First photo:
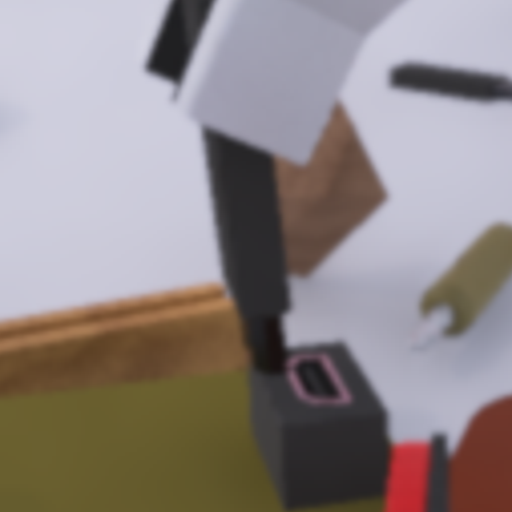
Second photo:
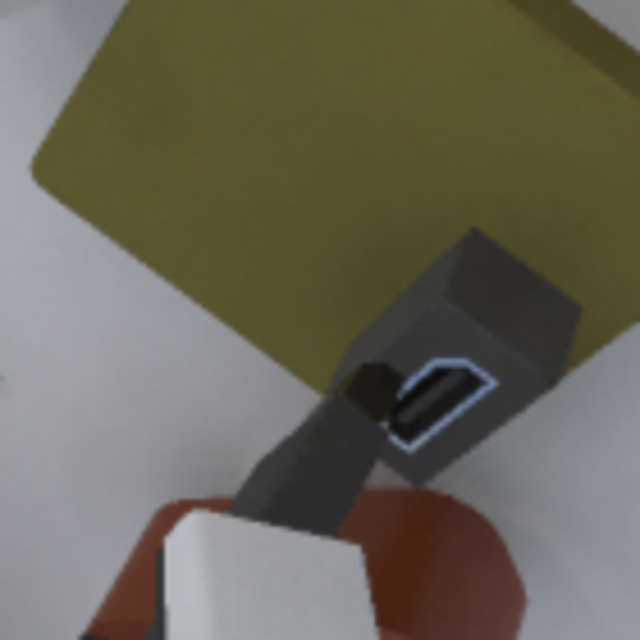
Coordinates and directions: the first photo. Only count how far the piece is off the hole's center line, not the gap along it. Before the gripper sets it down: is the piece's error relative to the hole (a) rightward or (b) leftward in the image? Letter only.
b

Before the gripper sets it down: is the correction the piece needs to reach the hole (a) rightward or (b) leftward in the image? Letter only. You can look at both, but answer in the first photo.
a

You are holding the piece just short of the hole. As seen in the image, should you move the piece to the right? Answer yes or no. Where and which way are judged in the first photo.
Yes

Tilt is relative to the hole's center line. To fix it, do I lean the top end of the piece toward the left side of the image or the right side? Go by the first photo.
Right side

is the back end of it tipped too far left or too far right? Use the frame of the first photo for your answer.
left

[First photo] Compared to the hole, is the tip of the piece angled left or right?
Right.

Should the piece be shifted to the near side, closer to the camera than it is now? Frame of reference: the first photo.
No

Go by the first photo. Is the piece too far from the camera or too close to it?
Too close to the camera, by 2.7 mm.

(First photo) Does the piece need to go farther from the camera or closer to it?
Farther from the camera, by 2.7 mm.
